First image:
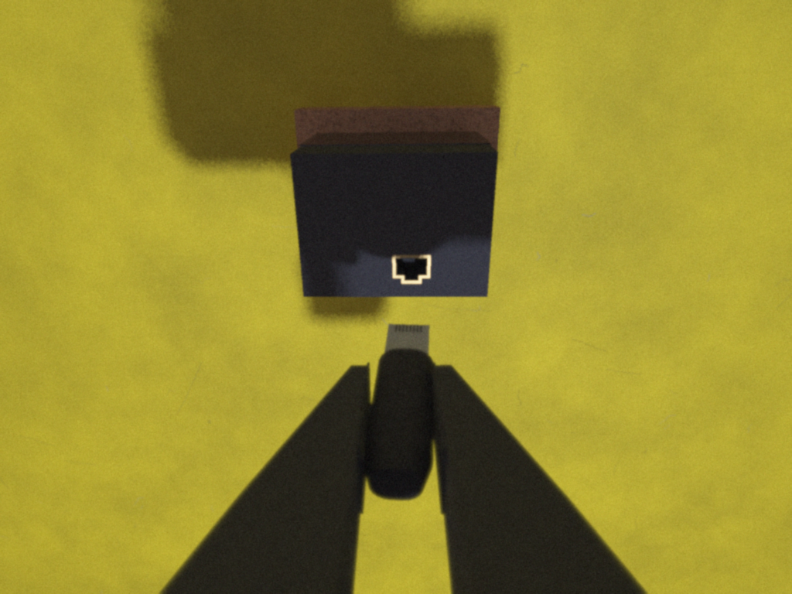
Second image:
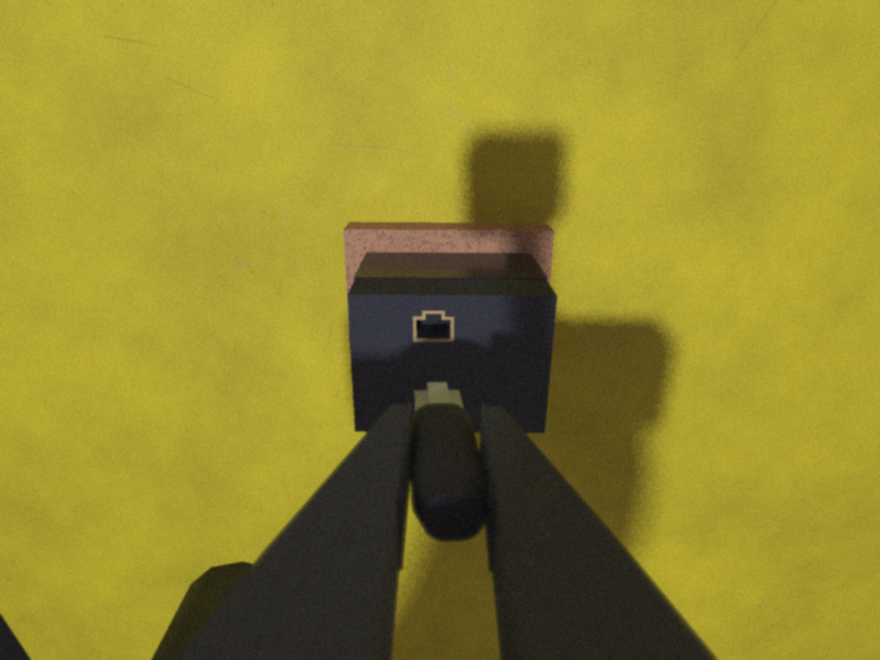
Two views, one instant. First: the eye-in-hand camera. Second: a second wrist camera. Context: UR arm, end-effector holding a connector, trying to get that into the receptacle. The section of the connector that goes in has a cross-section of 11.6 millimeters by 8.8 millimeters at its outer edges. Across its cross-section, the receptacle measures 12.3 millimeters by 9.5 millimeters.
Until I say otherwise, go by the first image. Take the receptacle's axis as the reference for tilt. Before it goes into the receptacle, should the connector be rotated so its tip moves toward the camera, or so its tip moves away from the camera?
It should be rotated so its tip moves away from the camera.

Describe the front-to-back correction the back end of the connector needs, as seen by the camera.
Leaning toward the camera
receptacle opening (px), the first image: (411, 266)
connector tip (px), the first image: (409, 333)
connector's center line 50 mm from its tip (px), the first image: (396, 475)
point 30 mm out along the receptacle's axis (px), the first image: (412, 299)
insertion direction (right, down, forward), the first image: [0.03, -0.42, 0.91]
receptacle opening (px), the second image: (433, 329)
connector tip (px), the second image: (436, 401)
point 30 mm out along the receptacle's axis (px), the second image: (433, 365)
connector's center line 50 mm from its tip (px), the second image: (452, 510)
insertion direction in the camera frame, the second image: [0.00, -0.37, 0.93]
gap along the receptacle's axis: 53.1 mm
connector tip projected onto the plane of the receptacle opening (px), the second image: (436, 329)
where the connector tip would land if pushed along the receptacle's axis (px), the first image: (408, 267)

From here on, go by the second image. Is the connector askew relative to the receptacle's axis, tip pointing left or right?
left

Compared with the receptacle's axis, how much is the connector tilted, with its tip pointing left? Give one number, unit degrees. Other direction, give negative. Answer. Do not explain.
3

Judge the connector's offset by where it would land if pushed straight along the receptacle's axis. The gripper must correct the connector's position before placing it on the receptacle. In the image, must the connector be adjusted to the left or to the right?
To the left

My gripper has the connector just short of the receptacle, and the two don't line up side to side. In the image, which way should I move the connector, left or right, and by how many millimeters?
Left, 1.1 mm

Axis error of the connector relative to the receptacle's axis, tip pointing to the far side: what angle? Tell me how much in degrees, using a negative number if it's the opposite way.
6
